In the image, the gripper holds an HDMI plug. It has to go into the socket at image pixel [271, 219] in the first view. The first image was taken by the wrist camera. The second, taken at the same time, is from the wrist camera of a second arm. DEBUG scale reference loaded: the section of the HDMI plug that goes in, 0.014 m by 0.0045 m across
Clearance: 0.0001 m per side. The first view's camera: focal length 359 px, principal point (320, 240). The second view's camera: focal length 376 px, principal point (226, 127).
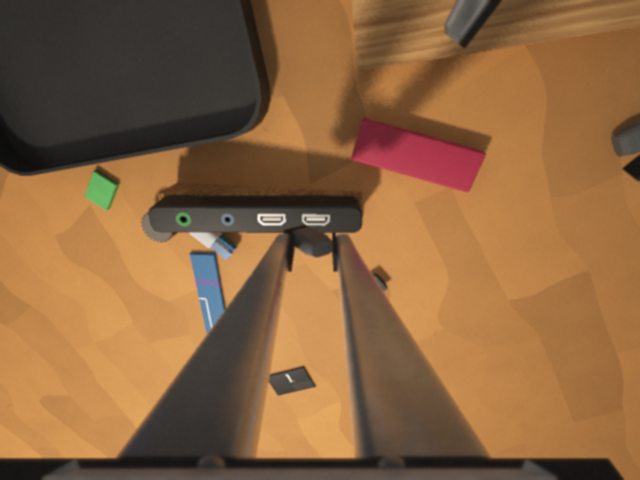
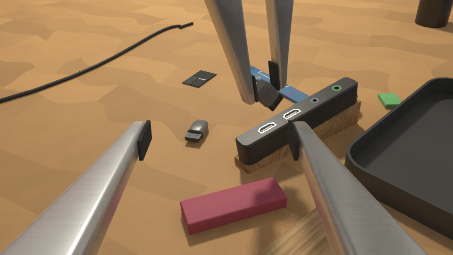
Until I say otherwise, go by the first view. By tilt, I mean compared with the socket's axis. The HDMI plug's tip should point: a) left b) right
b

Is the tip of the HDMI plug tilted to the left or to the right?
The tip is tilted to the left.

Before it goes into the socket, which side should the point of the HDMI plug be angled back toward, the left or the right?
It should be angled back toward the right.

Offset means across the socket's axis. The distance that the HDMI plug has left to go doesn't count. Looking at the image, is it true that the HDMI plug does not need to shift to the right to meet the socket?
Yes

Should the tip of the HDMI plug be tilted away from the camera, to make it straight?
No

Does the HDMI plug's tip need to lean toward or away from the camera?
It needs to lean toward the camera.

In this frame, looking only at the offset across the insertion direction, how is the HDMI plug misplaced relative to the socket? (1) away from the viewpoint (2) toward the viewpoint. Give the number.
2

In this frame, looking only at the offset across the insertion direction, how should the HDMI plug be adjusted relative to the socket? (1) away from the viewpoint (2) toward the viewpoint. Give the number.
1

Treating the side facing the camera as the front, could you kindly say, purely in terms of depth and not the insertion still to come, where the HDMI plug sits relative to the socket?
In front of it
